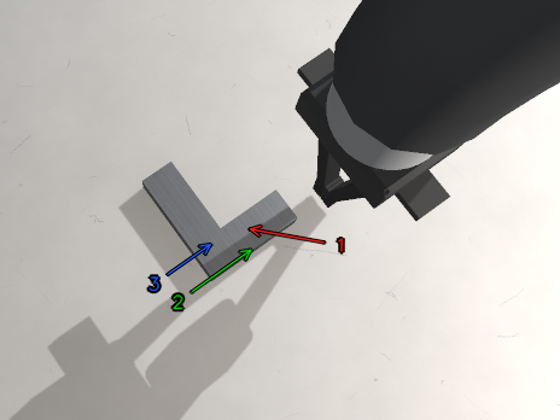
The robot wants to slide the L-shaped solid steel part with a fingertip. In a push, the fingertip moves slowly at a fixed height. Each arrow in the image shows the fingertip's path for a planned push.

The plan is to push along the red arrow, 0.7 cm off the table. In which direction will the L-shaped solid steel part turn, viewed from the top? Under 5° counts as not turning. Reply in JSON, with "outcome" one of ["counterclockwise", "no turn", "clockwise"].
{"outcome": "counterclockwise"}
